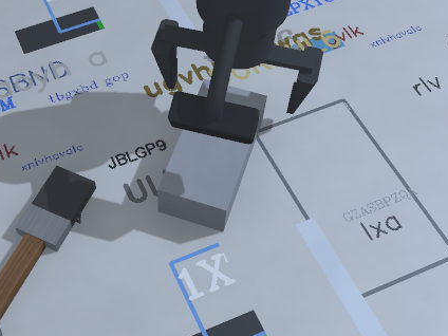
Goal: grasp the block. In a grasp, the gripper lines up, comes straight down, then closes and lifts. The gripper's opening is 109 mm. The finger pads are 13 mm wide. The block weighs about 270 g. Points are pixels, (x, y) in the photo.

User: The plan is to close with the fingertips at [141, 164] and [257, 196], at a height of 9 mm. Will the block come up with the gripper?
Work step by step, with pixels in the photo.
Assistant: Way in: clear.
The fingers overlap it by 30 mm from their tips.
Width at the pads: 61 mm
Once gripped, the pads press on it head-on.
Weight: about 270 g
Center of mass: [213, 152], 25 mm horizontally from the middle of where it's gripped
The pads can hold that.
Answer: Yes.
